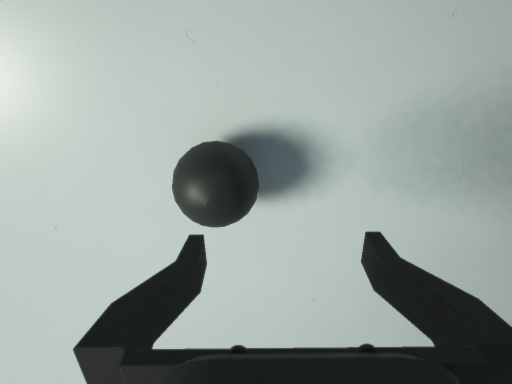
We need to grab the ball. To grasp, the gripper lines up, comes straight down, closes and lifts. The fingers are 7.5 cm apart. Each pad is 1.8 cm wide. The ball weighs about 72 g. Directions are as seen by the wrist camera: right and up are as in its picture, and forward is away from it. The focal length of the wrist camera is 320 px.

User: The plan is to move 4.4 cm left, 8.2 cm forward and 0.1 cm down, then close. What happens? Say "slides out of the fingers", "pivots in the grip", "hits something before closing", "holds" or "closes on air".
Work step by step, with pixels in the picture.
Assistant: Open fingertips: (163, 231) and (265, 229)
Their height above the table: 4.0 cm
Way in: clear.
The fingers overlap it by 0.9 cm from their tips.
They meet a corner or a slope.
That's too steep for friction to hold.
Answer: slides out of the fingers

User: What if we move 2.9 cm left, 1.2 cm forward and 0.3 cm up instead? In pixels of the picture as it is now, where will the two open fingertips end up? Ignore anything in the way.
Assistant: (153, 240) and (298, 238)

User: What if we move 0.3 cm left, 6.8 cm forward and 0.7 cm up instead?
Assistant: (217, 221) and (325, 219)
